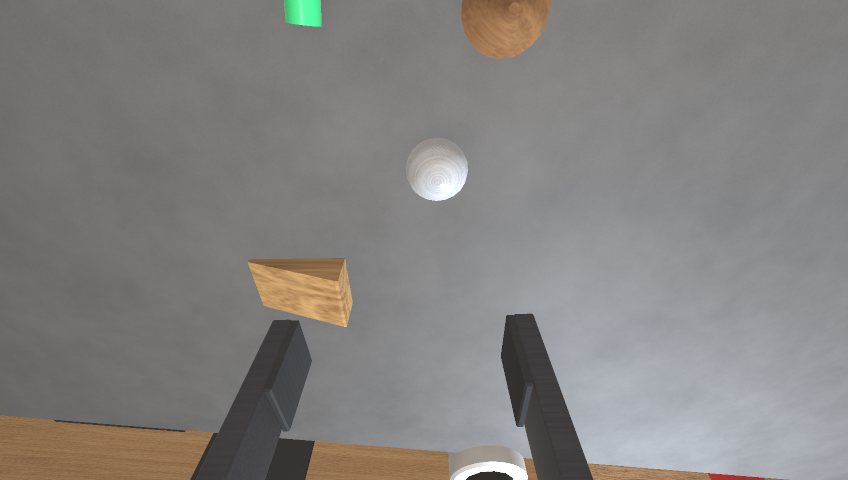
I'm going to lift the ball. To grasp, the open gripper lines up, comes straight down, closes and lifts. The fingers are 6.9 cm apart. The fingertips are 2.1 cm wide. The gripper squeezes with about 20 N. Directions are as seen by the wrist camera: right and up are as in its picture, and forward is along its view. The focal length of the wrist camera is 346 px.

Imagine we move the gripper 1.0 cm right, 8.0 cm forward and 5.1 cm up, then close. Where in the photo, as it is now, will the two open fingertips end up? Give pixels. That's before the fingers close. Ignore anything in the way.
[370, 213] and [489, 209]

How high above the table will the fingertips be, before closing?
2.1 cm

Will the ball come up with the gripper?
No

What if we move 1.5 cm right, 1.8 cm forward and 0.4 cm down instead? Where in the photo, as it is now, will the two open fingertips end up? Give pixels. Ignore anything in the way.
[359, 338] and [530, 334]

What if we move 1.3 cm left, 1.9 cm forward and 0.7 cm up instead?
[290, 309] and [460, 305]

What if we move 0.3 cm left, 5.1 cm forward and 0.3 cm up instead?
[335, 304] and [473, 300]

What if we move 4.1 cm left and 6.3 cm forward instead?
[270, 306] and [399, 303]

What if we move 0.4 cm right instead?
[318, 340] and [515, 336]

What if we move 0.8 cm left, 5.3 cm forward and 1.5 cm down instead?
[325, 339] and [462, 336]

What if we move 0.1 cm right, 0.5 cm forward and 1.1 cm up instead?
[314, 306] and [503, 301]
